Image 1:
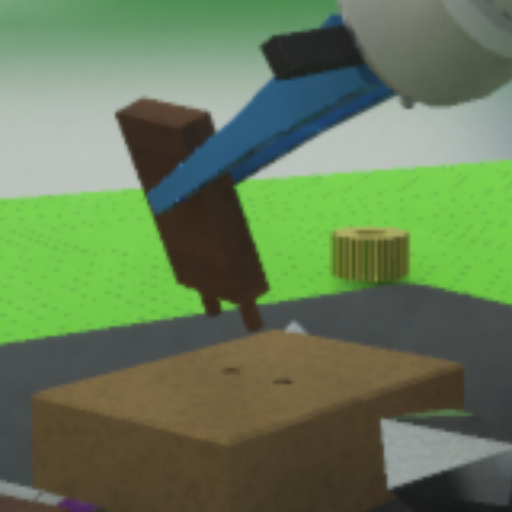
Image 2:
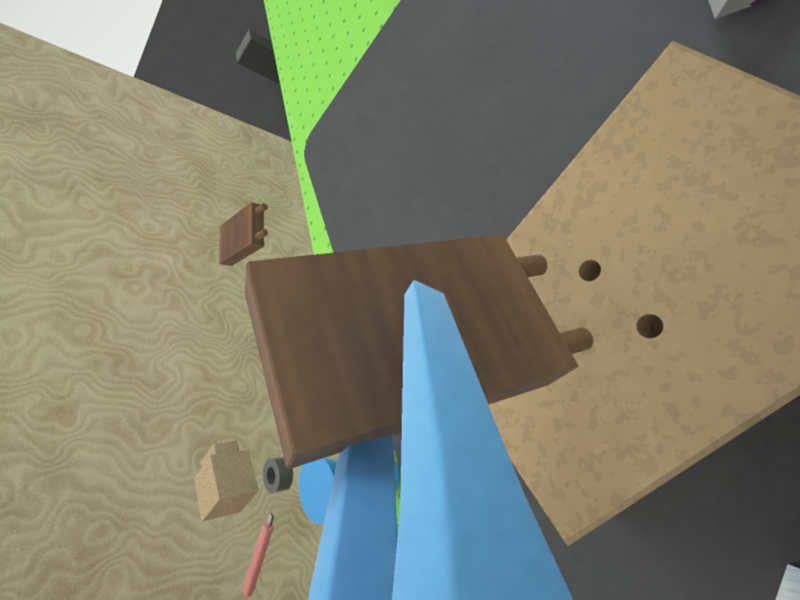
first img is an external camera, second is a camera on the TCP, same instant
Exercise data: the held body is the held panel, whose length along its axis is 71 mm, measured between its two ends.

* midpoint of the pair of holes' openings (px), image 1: [256, 376]
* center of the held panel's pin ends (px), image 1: [235, 320]
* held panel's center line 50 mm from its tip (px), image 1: [183, 175]
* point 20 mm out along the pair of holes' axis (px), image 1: [256, 312]
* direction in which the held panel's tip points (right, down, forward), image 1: [0.28, 0.87, 0.40]
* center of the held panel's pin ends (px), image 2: [562, 299]
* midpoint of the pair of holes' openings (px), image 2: [618, 296]
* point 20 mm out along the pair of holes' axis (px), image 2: [587, 287]
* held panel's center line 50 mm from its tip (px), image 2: [375, 338]
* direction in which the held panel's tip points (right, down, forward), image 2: [0.89, -0.15, 0.44]
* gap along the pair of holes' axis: 18 mm
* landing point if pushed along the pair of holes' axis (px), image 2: [592, 306]
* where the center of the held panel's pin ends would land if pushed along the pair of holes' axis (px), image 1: [235, 379]
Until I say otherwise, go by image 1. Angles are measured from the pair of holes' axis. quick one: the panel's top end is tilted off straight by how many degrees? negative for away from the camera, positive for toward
+16°
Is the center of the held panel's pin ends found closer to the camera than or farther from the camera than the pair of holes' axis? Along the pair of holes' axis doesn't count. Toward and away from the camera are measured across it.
closer
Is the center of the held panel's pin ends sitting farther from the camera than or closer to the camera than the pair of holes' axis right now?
closer
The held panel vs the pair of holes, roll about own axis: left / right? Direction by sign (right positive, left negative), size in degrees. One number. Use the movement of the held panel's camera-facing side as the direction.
-14
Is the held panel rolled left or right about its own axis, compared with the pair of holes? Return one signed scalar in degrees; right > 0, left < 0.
-14
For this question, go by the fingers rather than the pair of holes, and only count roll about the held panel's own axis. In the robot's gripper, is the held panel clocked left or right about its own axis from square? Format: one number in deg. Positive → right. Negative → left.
-18
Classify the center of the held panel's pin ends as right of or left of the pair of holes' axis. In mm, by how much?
left, 6 mm
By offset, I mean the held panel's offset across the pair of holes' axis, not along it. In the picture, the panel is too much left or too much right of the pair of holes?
Too much left
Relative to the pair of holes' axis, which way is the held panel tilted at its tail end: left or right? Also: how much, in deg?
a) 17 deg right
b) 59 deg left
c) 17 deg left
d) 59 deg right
c
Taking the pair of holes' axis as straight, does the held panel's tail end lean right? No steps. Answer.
no
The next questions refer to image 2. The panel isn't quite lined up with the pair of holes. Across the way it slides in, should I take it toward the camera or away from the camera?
toward
